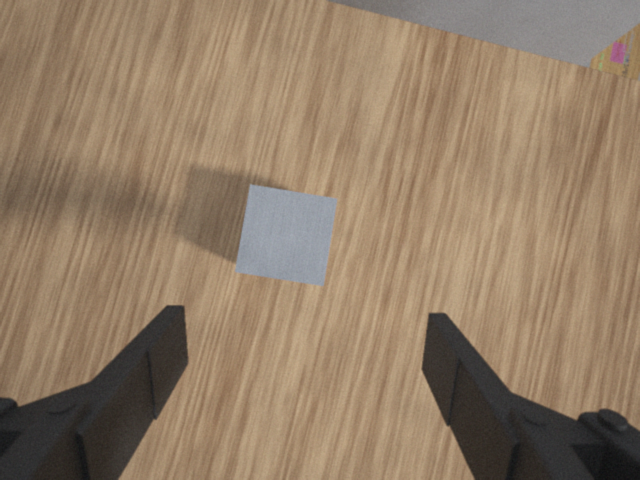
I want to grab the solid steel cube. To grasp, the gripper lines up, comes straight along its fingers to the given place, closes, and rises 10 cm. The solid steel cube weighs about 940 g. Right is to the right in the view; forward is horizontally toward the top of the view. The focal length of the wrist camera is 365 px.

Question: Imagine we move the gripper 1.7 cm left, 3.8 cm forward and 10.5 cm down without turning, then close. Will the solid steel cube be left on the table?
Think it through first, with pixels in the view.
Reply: Open fingertips: (219, 238) and (344, 242)
Their height above the table: 2.6 cm
Way in: clear.
The fingers overlap it by 2.8 cm from their tips.
Width at the pads: 5.2 cm
Once gripped, the pads press on it about 5° from head-on.
Weight: about 940 g
Center of mass: (289, 238)
The pads can hold that.
Answer: No
